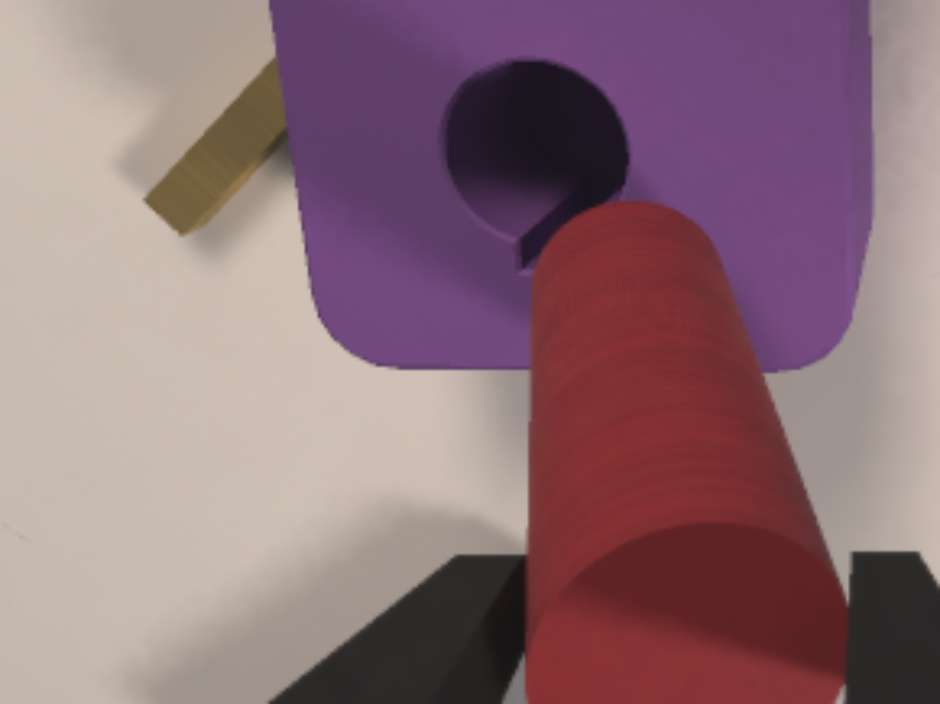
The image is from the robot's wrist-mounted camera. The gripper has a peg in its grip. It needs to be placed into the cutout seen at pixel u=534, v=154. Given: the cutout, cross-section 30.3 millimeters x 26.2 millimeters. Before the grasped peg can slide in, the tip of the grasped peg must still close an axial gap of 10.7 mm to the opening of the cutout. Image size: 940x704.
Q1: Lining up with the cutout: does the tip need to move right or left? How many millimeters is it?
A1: left, 15.4 mm
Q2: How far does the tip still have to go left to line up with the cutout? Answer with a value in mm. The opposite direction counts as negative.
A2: 15.4
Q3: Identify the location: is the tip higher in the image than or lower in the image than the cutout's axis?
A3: lower
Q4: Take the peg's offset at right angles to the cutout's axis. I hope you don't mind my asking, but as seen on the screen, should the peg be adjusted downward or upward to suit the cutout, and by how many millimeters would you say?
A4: Upward, 16.1 mm
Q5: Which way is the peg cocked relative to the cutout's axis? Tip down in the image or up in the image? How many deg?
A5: up, 3.8°
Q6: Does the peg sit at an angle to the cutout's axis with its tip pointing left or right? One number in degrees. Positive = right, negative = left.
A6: -17.8
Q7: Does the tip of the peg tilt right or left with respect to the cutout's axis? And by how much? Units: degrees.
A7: left, 17.8°
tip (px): x=629, y=290
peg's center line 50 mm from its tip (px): x=664, y=489
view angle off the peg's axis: 23.2°
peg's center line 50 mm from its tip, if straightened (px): x=498, y=467
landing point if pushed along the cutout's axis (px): x=648, y=265
